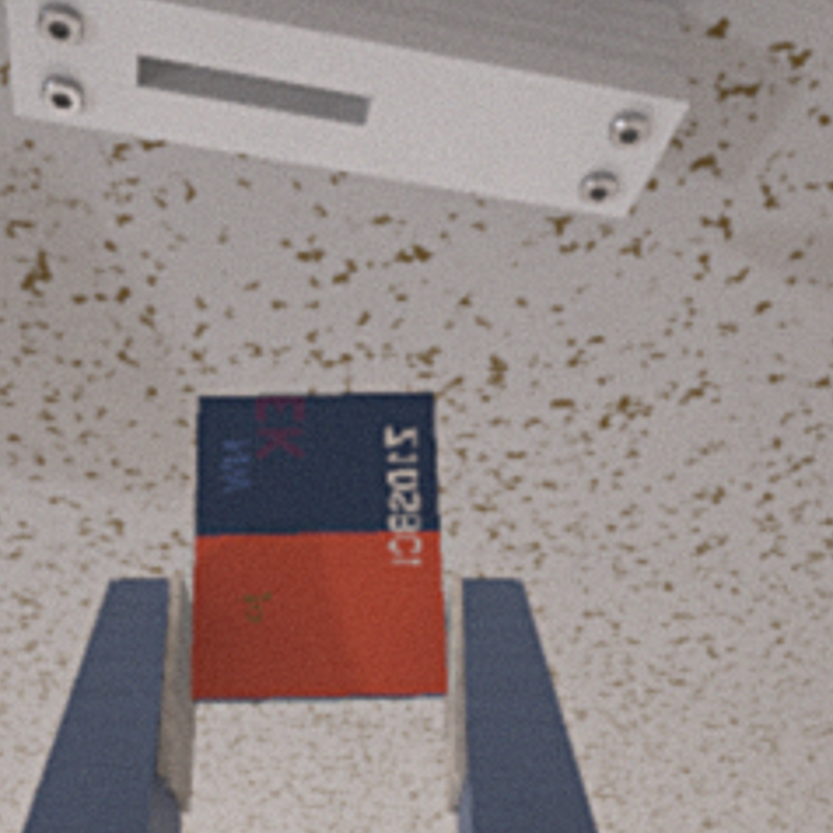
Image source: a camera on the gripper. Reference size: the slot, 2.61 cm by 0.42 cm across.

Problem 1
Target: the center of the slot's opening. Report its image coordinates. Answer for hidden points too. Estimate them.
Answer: (255, 91)
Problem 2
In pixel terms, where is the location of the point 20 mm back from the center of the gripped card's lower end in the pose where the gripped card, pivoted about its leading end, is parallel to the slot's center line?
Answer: (312, 573)
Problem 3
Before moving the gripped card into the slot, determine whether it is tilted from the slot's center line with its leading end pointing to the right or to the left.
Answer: left
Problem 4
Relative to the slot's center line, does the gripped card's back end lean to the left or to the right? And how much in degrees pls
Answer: right, 2°
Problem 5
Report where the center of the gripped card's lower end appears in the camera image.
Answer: (316, 397)
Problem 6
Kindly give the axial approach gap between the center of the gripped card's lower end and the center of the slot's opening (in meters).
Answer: 0.039 m
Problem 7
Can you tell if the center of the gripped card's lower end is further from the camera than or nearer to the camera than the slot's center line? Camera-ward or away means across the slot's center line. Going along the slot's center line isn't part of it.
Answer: further
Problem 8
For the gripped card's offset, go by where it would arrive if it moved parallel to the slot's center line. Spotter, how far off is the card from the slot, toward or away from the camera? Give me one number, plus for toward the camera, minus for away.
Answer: -2 mm
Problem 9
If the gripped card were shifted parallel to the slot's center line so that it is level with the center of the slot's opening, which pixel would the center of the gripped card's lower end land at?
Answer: (322, 111)
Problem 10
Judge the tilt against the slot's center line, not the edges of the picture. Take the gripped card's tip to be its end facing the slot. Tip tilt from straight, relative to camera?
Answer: 4° toward the camera.
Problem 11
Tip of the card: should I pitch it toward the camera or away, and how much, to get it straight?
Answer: Away, 4°
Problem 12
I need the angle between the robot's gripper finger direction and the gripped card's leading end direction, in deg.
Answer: 5°
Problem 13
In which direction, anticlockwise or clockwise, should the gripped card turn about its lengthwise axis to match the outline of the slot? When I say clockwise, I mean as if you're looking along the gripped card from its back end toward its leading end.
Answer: clockwise
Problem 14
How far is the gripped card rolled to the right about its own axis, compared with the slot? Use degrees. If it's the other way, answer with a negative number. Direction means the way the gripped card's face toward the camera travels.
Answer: -12
